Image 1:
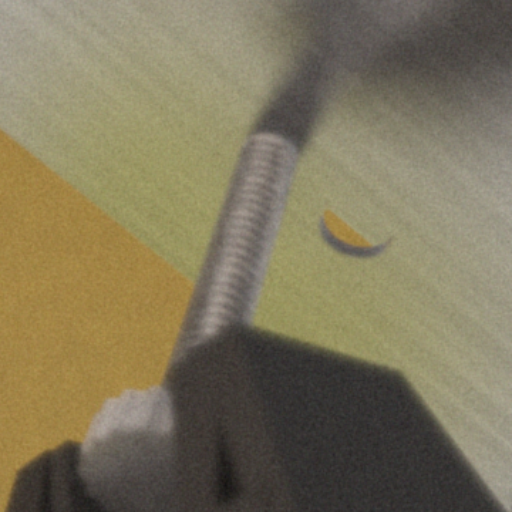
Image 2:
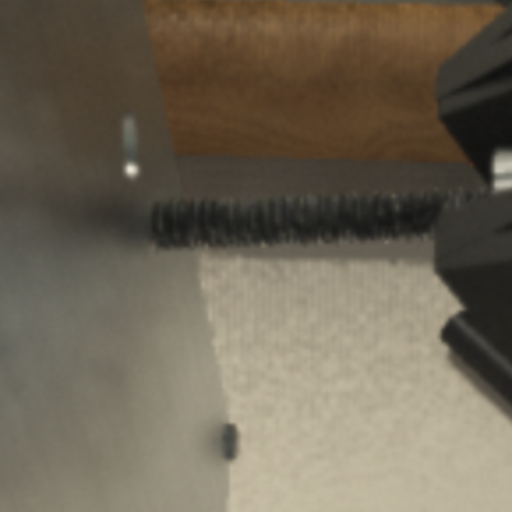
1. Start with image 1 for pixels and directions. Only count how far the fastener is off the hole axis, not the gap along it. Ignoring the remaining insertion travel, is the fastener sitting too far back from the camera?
No.
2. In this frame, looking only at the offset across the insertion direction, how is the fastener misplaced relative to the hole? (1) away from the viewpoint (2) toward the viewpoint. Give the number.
2
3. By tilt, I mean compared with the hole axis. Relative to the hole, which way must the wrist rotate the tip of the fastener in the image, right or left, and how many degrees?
Right, 4 degrees
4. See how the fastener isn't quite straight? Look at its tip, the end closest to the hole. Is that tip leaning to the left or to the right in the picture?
Left
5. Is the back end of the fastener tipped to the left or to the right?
right
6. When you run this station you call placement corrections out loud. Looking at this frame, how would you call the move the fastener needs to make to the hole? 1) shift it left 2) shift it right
2
